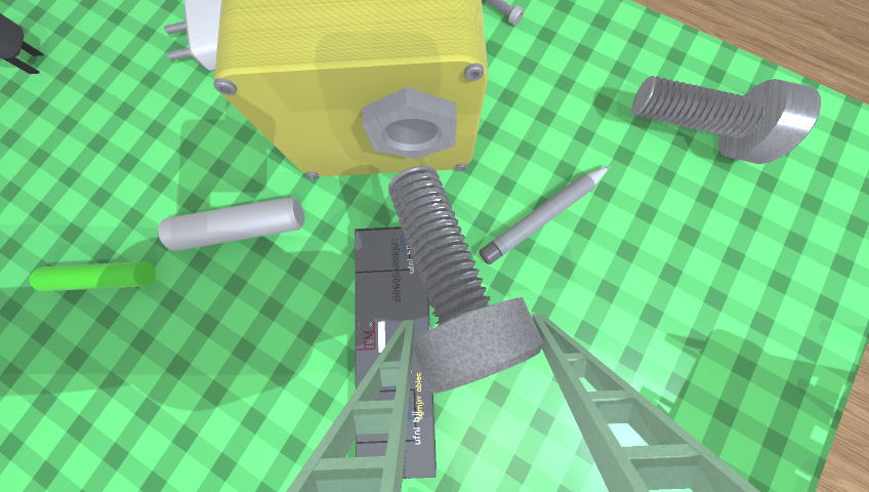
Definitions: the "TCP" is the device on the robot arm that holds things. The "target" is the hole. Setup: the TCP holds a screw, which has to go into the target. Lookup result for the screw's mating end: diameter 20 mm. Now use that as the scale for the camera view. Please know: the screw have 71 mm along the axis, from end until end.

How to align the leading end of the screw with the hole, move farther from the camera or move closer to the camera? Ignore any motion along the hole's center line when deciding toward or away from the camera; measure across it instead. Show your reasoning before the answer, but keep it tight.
Leading end at x=412, y=181, hole at x=412, y=136
Gap along the axis ≈ 22.1 mm
Pushed straight in, it lands at x=410, y=127
Its miss has a component of 9.0 px closer to the camera
Scale that way ≈ 1.35 px/mm
Offset = 9.0 / 1.35 = 6.7 mm
Answer: farther

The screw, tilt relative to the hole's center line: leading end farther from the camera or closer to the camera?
farther

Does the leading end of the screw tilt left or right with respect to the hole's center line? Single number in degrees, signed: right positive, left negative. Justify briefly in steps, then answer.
Leading end at x=412, y=181
50 mm back along its center line: x=462, y=307
If it were straight, that would be at x=417, y=318
The difference has a component of 43.5 px right
At about 2.98 px/mm, that's 43.5 / 2.98 = 14.6 mm
Its back end leans asin(14.6 / 50) = 17° that way, so its leading end points left
Answer: -17
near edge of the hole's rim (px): x=411, y=121
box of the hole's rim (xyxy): [386, 121, 437, 148]
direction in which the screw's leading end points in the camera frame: [-0.34, -0.88, 0.32]
